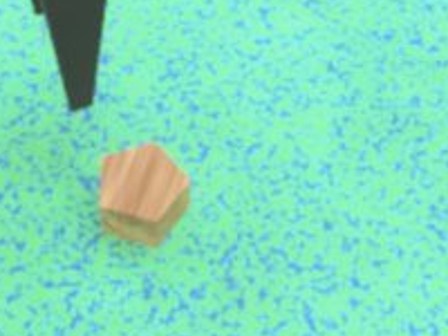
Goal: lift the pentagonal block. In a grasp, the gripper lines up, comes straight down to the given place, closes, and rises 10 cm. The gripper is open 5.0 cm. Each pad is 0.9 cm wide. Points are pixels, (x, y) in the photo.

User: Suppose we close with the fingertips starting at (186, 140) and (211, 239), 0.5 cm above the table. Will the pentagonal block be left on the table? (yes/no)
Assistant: yes
